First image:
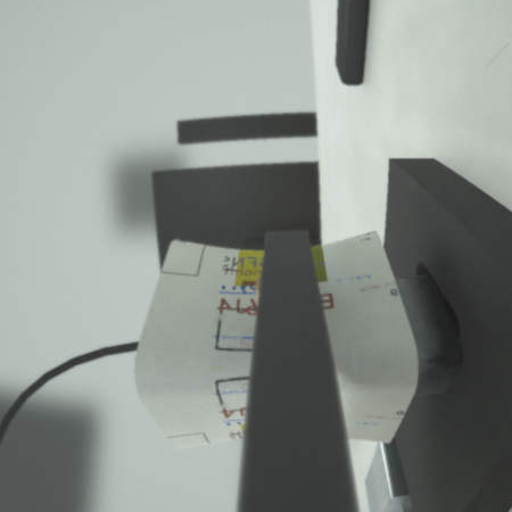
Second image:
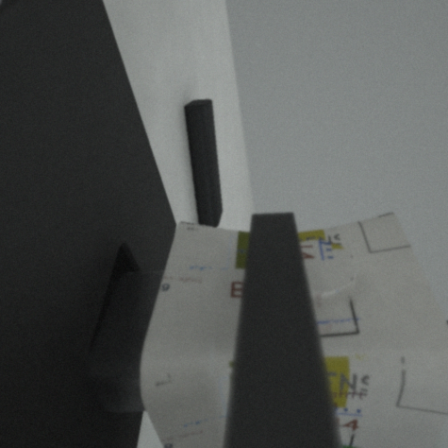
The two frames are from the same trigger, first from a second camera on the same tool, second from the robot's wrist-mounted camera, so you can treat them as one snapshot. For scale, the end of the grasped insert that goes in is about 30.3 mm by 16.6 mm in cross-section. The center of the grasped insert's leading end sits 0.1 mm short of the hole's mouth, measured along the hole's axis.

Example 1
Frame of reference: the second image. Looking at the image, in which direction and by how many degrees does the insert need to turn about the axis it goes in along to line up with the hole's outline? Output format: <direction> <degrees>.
counterclockwise 12
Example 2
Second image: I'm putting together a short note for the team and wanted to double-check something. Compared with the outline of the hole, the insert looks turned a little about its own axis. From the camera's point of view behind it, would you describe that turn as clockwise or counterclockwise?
Clockwise
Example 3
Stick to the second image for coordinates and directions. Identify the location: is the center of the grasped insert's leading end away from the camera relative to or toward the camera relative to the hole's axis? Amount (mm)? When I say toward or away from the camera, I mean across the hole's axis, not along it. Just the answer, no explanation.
2.9 mm toward
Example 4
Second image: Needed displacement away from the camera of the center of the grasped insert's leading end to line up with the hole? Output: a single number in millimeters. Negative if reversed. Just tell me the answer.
2.9
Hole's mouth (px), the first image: [432, 316]
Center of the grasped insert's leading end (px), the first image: [439, 331]
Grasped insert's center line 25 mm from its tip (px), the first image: [346, 339]
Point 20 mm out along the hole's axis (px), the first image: [362, 322]
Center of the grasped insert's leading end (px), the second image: [114, 336]
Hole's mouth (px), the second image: [120, 313]
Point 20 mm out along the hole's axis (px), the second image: [200, 309]
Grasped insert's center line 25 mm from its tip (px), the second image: [219, 332]
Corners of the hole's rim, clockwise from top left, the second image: [123, 240], [142, 278], [117, 391], [87, 362]
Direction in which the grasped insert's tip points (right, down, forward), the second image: [-1.00, 0.04, 0.01]
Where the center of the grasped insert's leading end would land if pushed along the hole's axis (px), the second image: [114, 336]
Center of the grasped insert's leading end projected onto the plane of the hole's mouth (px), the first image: [439, 331]
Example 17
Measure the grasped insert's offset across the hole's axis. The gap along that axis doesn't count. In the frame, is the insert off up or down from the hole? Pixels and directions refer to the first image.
down
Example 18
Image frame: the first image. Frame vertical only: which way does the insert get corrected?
Toward the top
